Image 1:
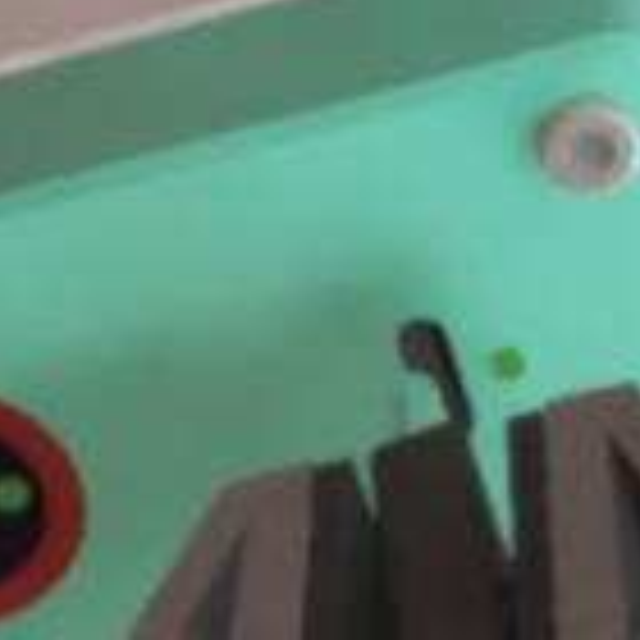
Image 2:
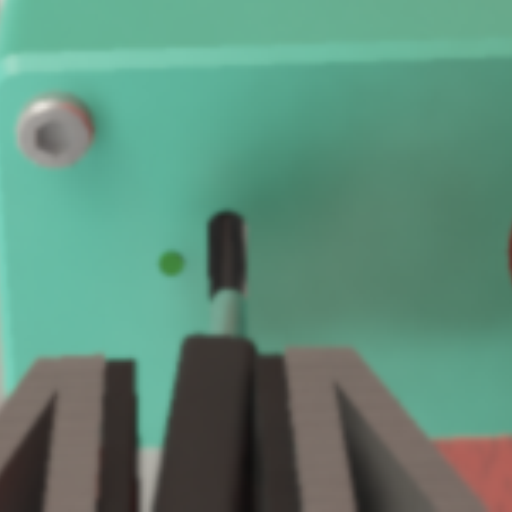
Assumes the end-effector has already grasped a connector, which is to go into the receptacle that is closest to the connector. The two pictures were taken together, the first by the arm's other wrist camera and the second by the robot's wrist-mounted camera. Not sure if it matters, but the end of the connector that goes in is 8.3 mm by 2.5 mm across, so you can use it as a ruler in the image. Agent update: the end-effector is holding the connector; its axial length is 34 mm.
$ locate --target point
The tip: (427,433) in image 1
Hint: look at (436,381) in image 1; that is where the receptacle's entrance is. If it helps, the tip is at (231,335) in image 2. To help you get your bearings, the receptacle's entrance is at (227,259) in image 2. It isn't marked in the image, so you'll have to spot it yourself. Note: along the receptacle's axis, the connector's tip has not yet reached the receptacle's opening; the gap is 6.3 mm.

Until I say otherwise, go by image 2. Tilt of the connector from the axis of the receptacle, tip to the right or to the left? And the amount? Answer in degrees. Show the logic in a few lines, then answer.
Tip at (231,335)
10 mm back along its center line: (216,439)
If it were straight, that would be at (237,439)
The difference has a component of 21.2 px to the left
At about 14.85 px/mm, that's 21.2 / 14.85 = 1.4 mm
Its rear end leans asin(1.4 / 10) = 8° that way, so its tip points to the right
Answer: Right, 8°
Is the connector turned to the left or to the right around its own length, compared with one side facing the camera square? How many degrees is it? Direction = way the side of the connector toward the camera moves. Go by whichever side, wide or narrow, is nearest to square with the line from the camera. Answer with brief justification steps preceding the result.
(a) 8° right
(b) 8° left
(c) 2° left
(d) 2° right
Across its tip, its midline runs from (214,334) to (248,336)
Square to the camera, that would run from (214,332) to (247,338)
So it's rolled about 8° to the left
Answer: b
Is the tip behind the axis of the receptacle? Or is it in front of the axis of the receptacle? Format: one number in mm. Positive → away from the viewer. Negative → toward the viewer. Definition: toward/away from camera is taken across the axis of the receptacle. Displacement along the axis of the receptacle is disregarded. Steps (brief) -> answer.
Image 2: tip at (231,335), receptacle at (227,259)
Image 1: tip at (427,433), receptacle at (436,381)
Let g be the gap along the axis, d the offset away from image 2's camera, and s the offset to the right in image 2
s ≈ -0.1 mm
In image 2 it looks 5.2 mm out along the axis: 0.61 g + 0.8 d = 5.2
In image 1 it looks 2.6 mm out along the axis: 0.63 g - 0.74 d + 0.25 s = 2.6
Solving: g = 6.2 mm, d = 1.8 mm
Answer: +1.8
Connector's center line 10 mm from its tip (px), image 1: (454,565)
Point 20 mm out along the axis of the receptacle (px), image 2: (240,462)
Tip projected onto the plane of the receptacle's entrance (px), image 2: (227,278)
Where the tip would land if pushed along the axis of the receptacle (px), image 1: (428,357)
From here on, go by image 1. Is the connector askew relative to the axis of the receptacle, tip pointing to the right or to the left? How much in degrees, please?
Left, 8°
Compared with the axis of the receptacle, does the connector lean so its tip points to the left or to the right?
Left
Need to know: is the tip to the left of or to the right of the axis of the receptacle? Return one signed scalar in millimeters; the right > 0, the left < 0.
-0.5
